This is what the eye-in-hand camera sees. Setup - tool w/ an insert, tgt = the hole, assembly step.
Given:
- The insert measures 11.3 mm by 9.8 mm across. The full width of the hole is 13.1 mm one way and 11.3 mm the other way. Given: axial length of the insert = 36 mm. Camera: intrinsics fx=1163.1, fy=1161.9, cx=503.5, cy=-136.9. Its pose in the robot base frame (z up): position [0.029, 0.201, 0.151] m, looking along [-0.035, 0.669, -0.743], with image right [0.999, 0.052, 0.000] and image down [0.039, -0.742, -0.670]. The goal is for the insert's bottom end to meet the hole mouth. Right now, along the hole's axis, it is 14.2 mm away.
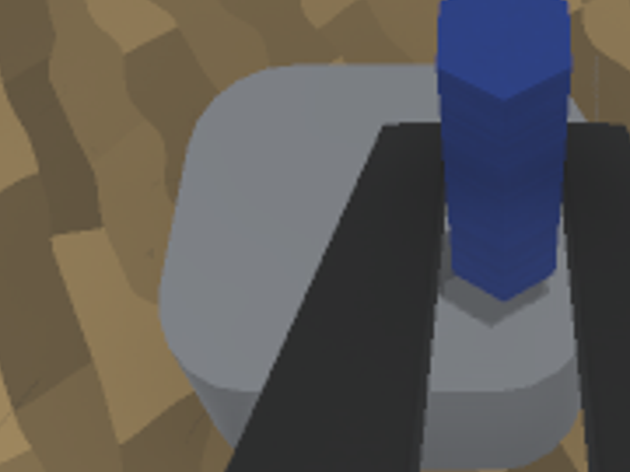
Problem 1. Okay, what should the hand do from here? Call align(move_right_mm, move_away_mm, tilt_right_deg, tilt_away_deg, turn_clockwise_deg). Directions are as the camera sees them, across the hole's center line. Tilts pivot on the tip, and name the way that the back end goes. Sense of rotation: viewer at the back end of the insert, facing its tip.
align(-1.3, 4.4, 0, 0, 0)
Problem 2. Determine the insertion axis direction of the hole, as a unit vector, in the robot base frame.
[0.00, 0.00, -1.00]
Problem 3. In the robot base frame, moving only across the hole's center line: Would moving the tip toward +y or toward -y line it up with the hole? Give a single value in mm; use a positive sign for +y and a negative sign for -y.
4
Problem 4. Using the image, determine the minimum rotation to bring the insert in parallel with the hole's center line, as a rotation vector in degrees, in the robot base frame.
[0, 0, 0]
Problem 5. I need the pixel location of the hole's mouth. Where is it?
(491, 261)
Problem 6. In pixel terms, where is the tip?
(503, 244)
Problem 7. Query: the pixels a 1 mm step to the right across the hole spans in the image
9.2
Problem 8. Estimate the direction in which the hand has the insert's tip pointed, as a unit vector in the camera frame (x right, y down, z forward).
[0.00, 0.67, 0.74]
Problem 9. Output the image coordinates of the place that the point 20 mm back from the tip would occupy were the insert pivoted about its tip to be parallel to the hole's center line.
(503, 143)
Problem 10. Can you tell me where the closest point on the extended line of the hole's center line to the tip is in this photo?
(489, 202)
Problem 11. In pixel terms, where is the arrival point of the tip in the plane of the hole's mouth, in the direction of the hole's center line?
(503, 301)
